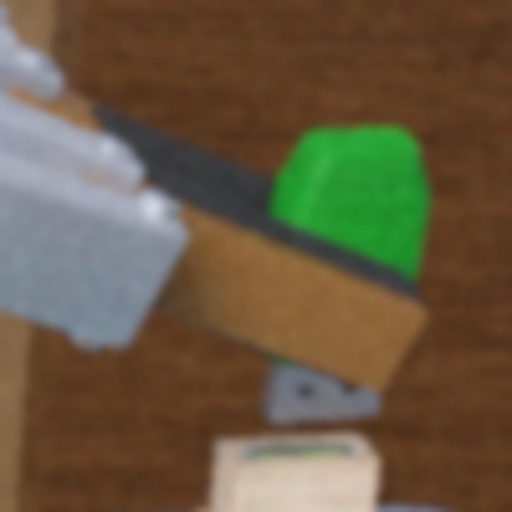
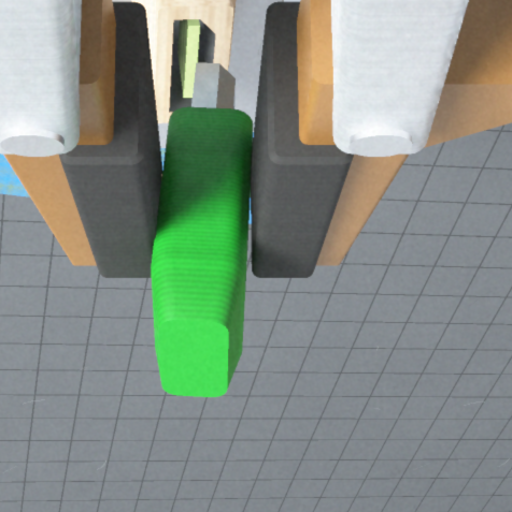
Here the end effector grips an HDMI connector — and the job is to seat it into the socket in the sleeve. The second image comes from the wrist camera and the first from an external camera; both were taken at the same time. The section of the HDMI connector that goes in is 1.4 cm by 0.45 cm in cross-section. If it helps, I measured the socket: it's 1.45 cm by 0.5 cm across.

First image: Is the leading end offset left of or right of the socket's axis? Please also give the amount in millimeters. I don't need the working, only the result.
right, 1.6 mm
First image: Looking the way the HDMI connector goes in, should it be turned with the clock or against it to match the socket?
With it
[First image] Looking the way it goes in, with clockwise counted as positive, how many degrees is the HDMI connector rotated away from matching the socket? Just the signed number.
-3
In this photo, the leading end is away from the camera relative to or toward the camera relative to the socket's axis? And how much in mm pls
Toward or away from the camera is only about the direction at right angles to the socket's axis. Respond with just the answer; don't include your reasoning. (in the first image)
away, 3.4 mm
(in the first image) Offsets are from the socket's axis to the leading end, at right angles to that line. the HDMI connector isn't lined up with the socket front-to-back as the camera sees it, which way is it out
back, away from the camera
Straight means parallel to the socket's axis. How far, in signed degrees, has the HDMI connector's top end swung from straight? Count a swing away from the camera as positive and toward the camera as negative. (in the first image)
-9°
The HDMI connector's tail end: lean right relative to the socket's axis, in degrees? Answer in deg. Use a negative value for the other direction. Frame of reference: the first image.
+3
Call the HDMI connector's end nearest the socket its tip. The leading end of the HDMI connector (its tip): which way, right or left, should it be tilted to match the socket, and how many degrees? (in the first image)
Right, 3°
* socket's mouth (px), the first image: (298, 450)
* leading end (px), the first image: (316, 411)
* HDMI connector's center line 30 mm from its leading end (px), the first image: (354, 189)
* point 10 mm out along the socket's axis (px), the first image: (306, 372)
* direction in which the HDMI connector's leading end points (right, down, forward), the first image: [-0.11, 0.80, 0.60]
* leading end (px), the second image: (215, 107)
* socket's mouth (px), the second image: (192, 67)
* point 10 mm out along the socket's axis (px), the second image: (200, 127)
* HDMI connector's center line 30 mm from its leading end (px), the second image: (198, 310)
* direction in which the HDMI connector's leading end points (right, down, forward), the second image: [0.06, -0.75, 0.66]
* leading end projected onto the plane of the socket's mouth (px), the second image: (212, 84)
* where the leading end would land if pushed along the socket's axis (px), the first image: (313, 442)
